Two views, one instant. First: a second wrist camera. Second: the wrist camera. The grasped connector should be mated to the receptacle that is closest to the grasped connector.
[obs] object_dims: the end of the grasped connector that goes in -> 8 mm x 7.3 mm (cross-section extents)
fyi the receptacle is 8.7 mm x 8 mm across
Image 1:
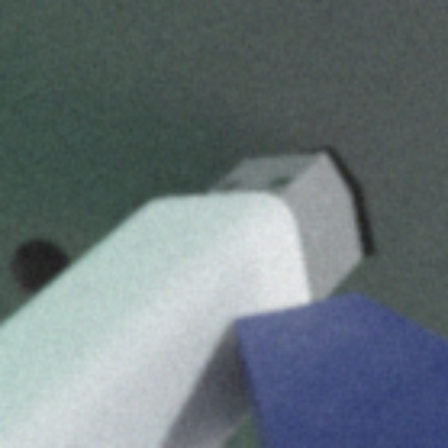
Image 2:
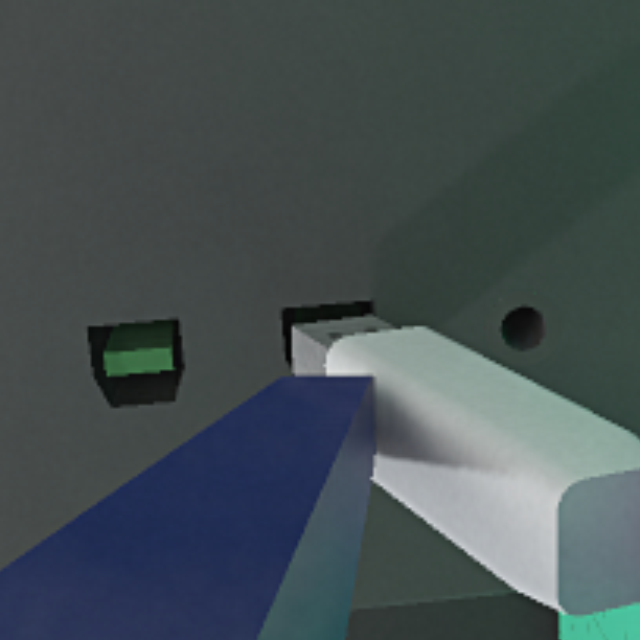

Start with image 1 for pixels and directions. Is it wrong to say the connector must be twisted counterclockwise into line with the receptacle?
No
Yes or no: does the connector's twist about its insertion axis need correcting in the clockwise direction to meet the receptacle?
No
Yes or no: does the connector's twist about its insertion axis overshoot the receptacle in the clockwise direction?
Yes
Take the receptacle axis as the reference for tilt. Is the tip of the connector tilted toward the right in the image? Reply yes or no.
yes
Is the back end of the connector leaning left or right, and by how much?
Left, 18°
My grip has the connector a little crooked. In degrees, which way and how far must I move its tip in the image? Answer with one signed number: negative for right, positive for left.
18°
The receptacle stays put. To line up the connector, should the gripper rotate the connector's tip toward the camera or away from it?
Rotate the tip 7° away from the camera.
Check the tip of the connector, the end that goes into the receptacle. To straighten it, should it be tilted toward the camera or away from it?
Away from it
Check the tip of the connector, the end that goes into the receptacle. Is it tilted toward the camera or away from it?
Toward the camera
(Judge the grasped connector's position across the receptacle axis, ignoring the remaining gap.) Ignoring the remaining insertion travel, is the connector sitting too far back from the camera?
No.
